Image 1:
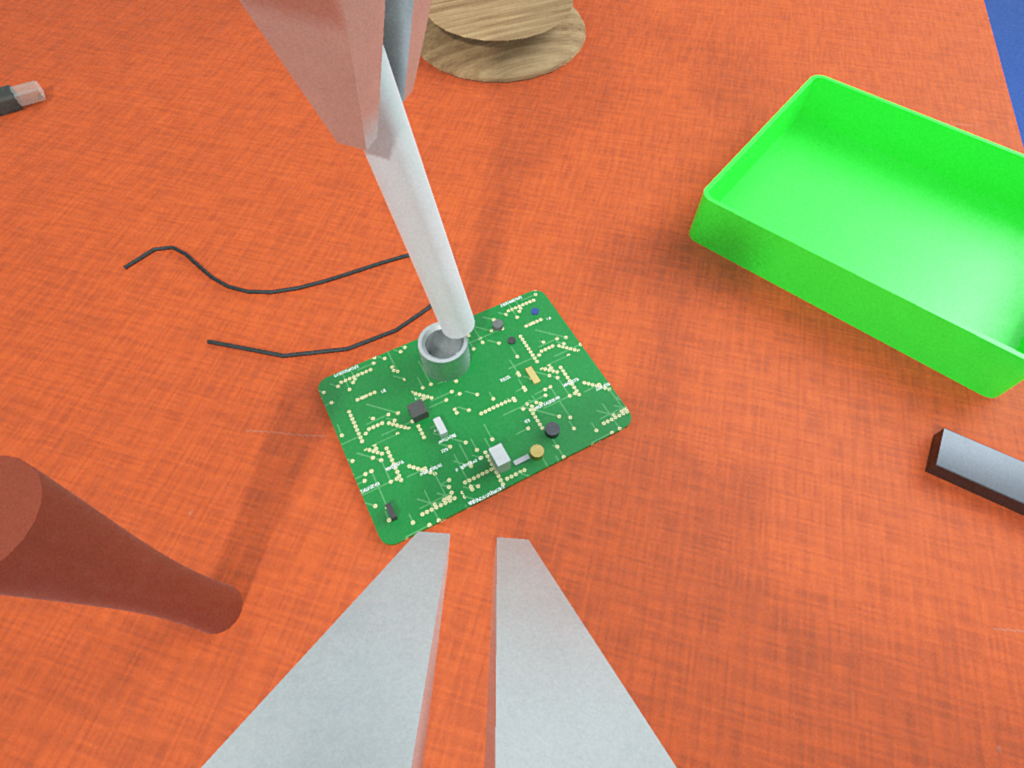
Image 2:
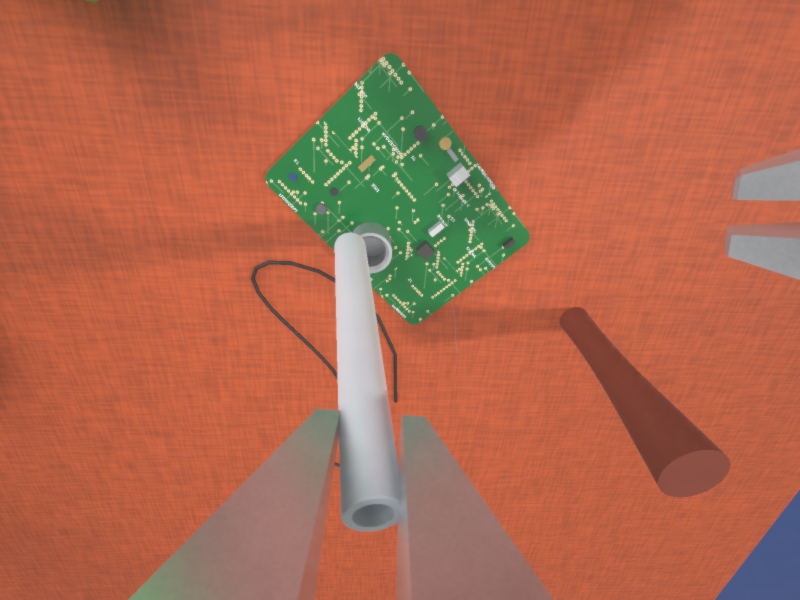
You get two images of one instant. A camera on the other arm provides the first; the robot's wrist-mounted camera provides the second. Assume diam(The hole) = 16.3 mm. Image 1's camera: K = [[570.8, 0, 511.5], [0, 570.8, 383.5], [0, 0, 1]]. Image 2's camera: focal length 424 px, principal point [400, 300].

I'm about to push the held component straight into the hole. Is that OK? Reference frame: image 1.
No. Swing the held component's rear end 7° to the right and 2° away from the viewer, pivoting on its tip. Shift the held component 8 mm to the left and 8 mm toward the viewer. Then guide it straight in.
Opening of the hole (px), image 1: [442, 341]
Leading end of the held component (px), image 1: [457, 324]
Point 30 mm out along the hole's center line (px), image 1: [434, 299]
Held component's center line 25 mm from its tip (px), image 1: [445, 292]
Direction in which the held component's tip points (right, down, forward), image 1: [0.12, 0.45, 0.89]
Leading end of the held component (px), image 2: [350, 246]
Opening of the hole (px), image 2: [370, 253]
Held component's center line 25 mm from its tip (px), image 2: [352, 272]
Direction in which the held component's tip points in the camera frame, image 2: [-0.14, -0.57, 0.81]
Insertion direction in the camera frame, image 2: [-0.05, -0.49, 0.87]
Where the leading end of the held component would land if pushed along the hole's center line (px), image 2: [350, 245]
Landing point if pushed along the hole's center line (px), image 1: [458, 325]

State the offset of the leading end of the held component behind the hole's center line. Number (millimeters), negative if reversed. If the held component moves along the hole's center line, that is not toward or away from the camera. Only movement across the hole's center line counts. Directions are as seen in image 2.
-3

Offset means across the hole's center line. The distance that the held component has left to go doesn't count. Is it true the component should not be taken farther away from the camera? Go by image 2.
No
